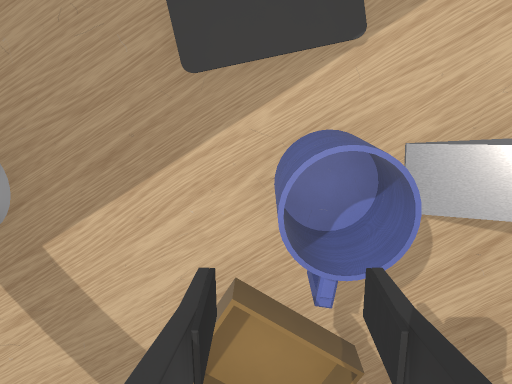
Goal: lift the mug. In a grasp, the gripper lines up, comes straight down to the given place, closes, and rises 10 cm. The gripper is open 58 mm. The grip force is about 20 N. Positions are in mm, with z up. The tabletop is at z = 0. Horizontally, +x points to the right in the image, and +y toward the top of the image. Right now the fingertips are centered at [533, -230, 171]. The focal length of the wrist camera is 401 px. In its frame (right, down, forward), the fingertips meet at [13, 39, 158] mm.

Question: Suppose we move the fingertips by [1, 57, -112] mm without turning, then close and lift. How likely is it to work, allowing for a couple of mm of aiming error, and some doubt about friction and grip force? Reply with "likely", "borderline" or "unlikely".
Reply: unlikely
